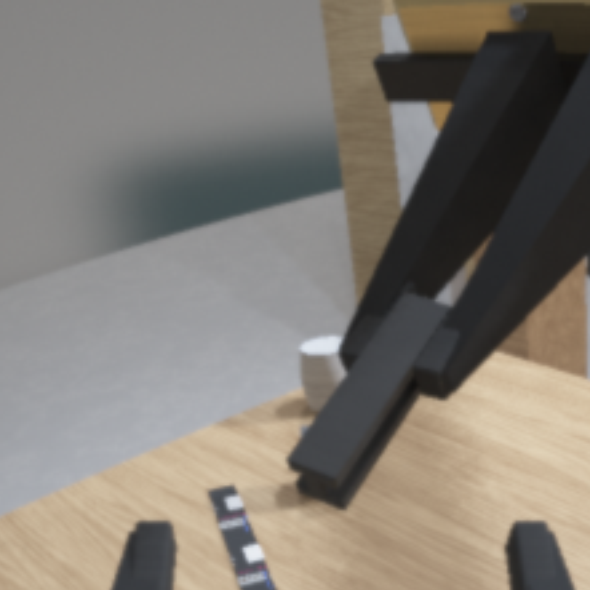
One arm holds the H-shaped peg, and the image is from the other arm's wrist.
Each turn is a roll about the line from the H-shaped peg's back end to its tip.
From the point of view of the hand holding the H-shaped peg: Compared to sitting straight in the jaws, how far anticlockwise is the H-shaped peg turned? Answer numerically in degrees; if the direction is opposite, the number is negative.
10
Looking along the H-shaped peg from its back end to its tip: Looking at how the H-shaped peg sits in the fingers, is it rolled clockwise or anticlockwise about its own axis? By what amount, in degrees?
anticlockwise, 10°
